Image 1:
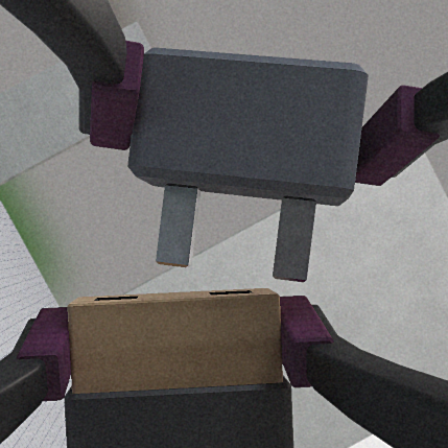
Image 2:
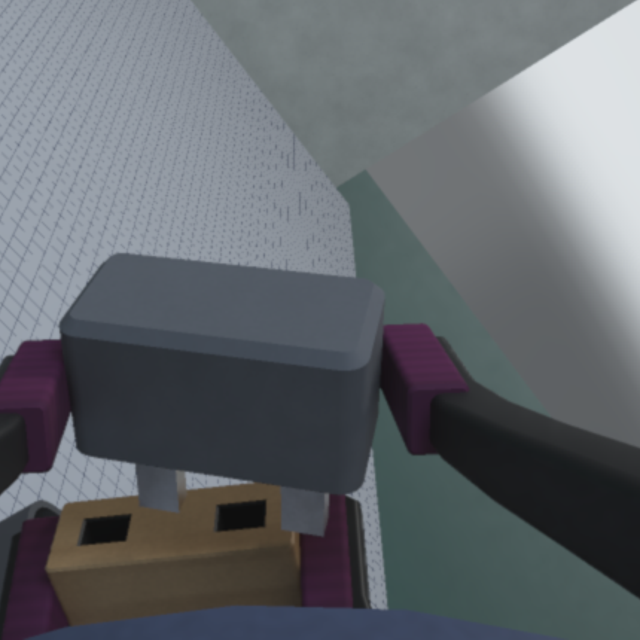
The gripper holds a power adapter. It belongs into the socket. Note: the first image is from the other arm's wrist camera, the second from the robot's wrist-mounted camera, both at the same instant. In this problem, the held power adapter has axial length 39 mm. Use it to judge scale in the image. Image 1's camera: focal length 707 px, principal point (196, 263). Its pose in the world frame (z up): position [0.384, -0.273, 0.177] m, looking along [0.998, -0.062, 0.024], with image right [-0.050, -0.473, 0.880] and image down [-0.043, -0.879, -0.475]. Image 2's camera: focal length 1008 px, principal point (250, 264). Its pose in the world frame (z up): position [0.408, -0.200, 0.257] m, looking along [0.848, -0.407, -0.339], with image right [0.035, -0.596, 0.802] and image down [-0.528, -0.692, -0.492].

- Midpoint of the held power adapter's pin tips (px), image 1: (230, 273)
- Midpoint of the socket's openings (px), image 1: (173, 295)
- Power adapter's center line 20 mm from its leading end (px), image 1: (243, 167)
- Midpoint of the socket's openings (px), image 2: (171, 522)
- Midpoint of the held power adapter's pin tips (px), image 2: (233, 514)
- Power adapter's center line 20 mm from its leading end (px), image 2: (228, 409)
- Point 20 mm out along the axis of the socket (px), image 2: (140, 426)
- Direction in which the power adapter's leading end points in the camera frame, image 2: [0.02, 0.86, 0.51]
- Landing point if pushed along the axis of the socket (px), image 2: (238, 532)
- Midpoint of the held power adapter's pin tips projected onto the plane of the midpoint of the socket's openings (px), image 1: (231, 294)
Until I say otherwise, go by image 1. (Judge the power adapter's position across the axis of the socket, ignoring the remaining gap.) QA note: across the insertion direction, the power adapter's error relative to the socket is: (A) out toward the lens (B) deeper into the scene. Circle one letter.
A
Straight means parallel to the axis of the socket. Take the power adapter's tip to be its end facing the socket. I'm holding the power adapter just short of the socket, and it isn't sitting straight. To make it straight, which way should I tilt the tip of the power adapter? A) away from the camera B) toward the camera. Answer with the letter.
A
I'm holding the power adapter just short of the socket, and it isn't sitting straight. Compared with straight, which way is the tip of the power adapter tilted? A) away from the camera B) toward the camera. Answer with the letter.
B
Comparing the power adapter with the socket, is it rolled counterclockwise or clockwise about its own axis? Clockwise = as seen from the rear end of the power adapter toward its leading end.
Clockwise
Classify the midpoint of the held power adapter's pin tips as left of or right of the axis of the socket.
Right
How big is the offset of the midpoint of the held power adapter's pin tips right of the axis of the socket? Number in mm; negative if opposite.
11.0
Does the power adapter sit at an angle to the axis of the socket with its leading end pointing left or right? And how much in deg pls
Left, 9.6°
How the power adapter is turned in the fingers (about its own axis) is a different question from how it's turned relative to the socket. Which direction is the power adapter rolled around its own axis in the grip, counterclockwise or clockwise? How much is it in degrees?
Clockwise, 16.3°
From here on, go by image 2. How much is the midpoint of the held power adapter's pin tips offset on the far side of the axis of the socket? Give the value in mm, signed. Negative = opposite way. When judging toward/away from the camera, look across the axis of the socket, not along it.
-6.6
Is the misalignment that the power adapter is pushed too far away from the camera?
No
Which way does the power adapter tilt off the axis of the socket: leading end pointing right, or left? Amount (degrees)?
Left, 9.6°
